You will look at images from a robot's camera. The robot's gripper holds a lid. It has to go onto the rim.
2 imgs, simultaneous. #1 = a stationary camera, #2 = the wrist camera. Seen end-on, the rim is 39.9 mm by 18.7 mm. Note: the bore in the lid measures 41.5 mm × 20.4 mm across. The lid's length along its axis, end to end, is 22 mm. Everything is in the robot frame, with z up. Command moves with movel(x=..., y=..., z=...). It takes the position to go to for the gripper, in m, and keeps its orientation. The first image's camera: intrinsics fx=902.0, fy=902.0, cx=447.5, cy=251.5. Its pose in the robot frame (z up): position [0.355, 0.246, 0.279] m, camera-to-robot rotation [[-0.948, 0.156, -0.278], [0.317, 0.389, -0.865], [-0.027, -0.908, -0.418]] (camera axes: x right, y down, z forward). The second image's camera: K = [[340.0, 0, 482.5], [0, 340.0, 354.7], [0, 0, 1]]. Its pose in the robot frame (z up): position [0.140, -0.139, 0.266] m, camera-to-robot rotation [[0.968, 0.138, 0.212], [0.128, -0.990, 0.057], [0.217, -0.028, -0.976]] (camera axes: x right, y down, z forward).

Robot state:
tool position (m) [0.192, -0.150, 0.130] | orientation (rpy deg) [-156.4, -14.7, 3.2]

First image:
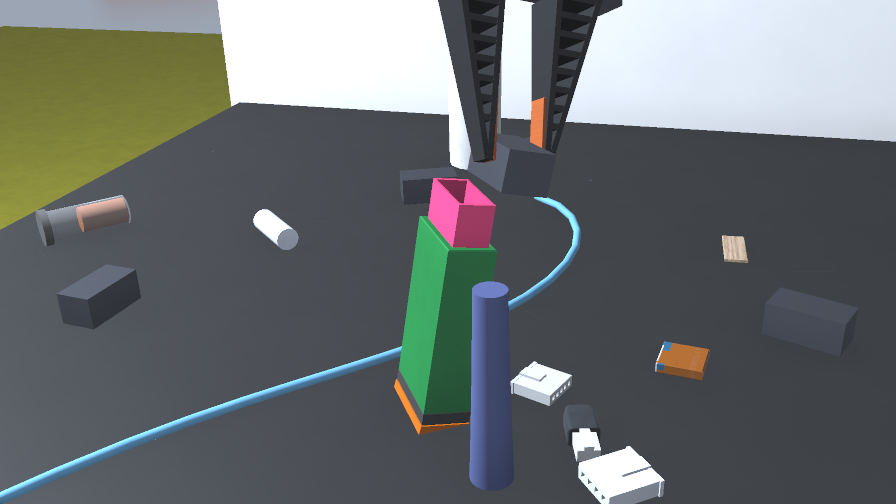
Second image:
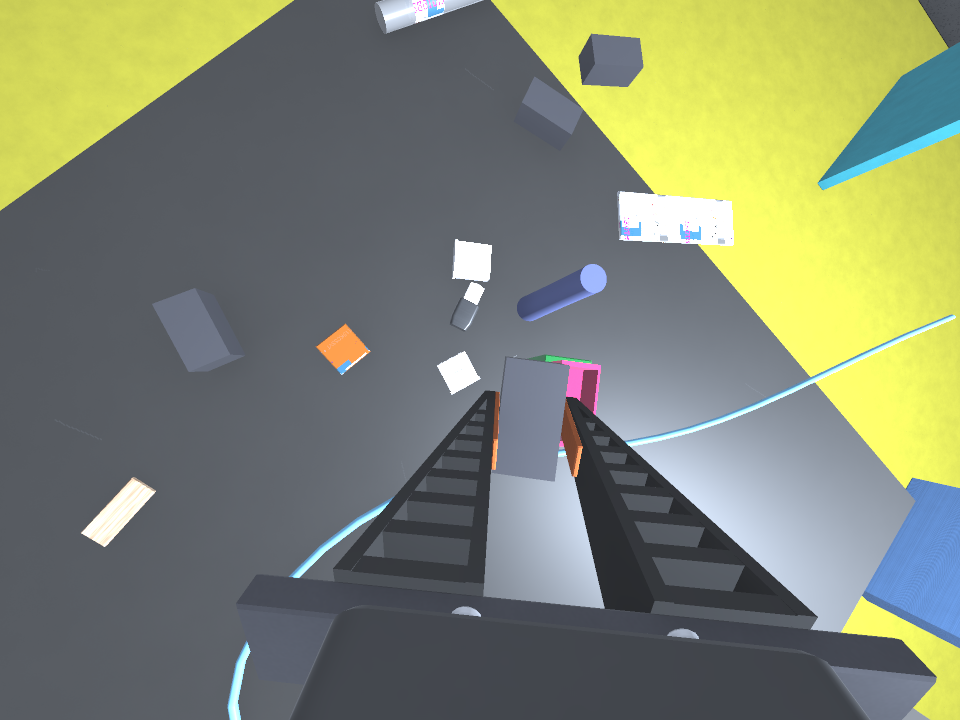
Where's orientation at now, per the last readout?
[-156.4, -14.7, 3.2]
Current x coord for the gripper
0.192
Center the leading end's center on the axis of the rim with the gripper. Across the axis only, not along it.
movel(x=0.216, y=-0.145, z=0.134)
